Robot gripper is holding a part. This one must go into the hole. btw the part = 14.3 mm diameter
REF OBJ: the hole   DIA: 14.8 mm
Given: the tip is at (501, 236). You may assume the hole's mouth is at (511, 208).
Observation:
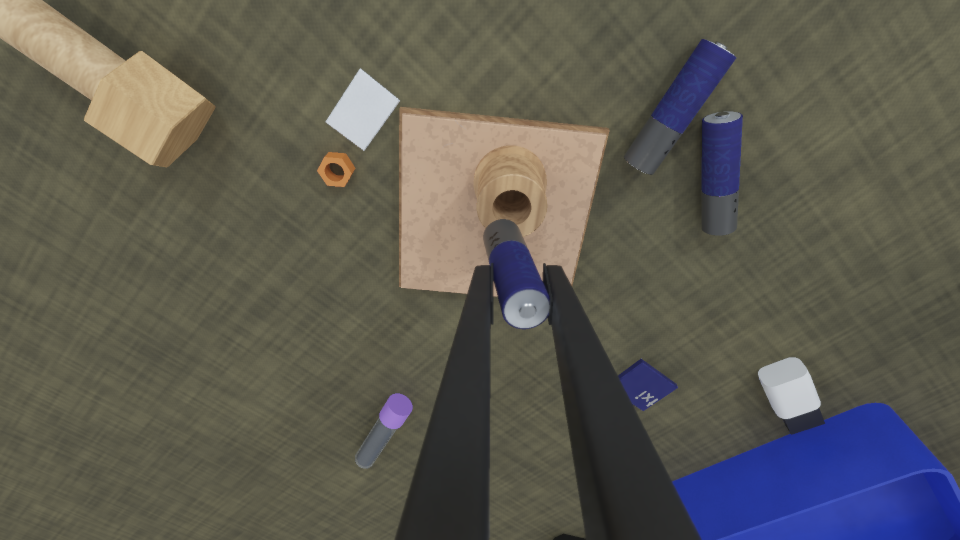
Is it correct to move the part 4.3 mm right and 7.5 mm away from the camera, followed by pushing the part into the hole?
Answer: No. That move goes the wrong way. Tilt the part's rear end 7.6 degrees left and 3.3 degrees away from the camera, pivoting on its tip. Shift the part 4.3 mm right and 7.5 mm towards the camera. Then push it straight in.

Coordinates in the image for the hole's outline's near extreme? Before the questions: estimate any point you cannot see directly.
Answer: (511, 190)

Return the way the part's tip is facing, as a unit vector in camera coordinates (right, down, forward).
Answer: [-0.10, -0.48, 0.87]

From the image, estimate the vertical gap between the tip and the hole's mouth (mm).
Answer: 8.1

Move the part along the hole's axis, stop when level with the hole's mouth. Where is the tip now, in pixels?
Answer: (501, 226)

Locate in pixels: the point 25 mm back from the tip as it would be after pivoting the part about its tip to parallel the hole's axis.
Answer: (502, 272)
